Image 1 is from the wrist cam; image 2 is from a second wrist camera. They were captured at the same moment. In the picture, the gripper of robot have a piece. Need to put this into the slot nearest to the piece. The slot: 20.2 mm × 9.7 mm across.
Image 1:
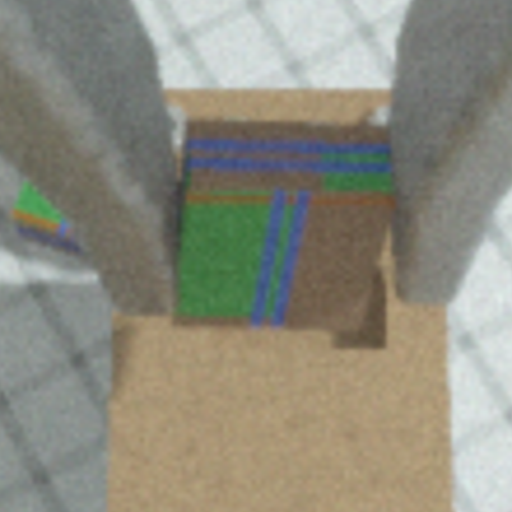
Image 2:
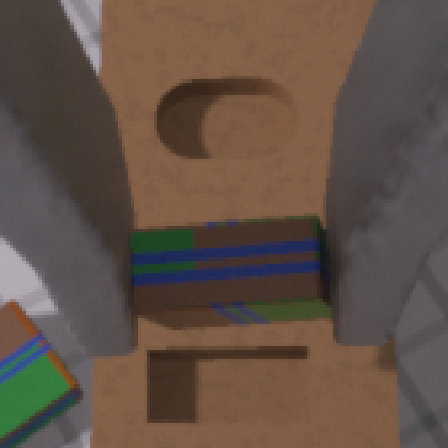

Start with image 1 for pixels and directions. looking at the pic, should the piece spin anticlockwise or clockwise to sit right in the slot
clockwise
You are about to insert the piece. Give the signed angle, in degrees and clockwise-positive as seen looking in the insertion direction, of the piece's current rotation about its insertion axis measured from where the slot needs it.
-2°
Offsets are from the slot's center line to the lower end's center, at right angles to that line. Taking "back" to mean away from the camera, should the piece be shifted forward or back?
back
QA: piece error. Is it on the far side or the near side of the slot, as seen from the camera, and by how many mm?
Near side, 5.4 mm
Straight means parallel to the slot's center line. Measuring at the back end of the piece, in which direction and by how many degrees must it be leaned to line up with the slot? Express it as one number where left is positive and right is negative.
+5°
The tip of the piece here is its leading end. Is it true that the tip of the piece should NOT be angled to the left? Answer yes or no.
yes
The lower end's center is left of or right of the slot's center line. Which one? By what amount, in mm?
3.6 mm left
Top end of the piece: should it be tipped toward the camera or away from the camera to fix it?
toward
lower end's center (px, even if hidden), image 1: (264, 294)
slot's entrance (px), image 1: (297, 308)
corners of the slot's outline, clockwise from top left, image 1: (209, 268), (384, 268), (386, 349), (208, 349)
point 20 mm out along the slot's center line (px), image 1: (300, 249)
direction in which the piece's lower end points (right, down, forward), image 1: [-0.11, 0.57, 0.82]
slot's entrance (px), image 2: (228, 384)
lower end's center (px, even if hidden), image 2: (253, 287)
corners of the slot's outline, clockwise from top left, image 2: (147, 349), (308, 346), (309, 420), (146, 423)
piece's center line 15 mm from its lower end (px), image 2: (235, 273)
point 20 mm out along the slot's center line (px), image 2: (220, 333)
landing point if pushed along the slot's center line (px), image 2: (258, 343)
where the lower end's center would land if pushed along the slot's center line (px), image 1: (263, 353)
